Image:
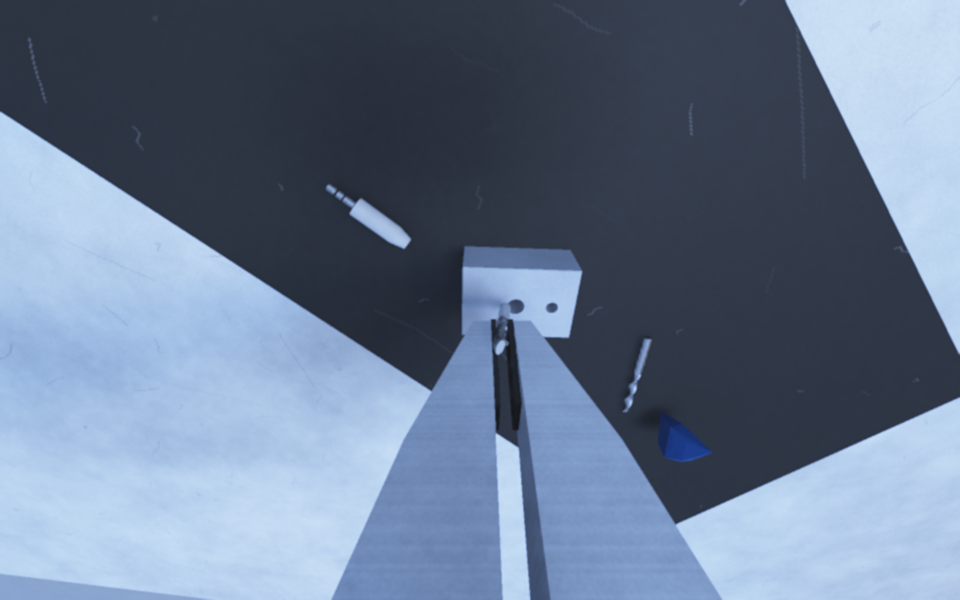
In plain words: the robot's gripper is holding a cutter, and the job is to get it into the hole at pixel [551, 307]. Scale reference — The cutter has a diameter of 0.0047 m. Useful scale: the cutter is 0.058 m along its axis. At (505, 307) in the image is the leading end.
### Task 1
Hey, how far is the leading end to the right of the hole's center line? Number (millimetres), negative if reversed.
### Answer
-20.5

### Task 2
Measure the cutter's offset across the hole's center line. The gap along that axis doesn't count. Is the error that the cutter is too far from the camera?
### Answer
No

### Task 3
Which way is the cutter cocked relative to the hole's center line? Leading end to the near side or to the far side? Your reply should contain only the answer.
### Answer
Far side

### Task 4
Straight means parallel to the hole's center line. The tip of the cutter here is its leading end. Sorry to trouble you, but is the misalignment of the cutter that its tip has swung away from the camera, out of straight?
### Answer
Yes

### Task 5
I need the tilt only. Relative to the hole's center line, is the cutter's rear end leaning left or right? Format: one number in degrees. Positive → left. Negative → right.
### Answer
0

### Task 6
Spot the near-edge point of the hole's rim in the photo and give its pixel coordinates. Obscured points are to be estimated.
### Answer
(550, 302)

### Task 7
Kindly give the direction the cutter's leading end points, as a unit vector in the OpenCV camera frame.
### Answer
[0.09, -0.18, 0.98]

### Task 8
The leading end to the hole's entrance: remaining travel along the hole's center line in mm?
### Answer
3.0 mm

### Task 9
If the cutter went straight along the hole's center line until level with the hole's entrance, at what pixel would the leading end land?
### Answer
(504, 304)

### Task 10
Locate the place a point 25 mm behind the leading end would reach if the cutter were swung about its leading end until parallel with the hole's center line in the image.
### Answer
(508, 341)
